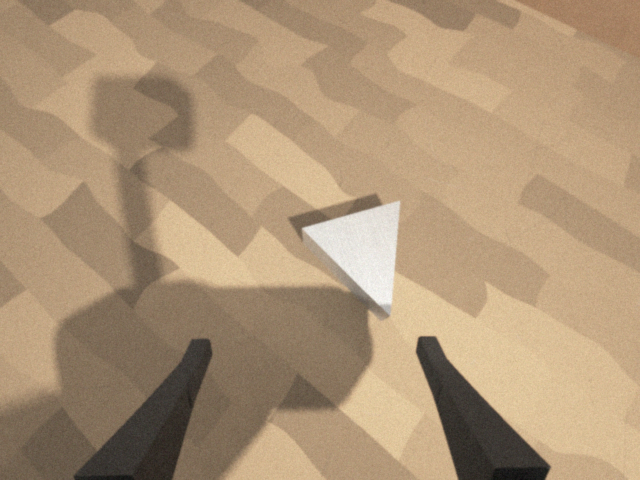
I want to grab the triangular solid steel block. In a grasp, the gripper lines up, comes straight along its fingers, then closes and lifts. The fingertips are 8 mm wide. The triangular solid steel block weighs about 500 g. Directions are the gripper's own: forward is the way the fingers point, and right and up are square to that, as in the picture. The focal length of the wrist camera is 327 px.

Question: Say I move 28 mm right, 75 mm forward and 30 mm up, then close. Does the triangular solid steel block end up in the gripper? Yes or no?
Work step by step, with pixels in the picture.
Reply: Open fingertips: (282, 227) and (432, 226)
Their height above the table: 24 mm
Way in: clear.
The fingers overlap it by 10 mm from their tips.
Width at the pads: 61 mm
Once gripped, the pads press on it about 5° from head-on.
Weight: about 500 g
Center of mass: (360, 252)
The pads can hold that.
Answer: Yes
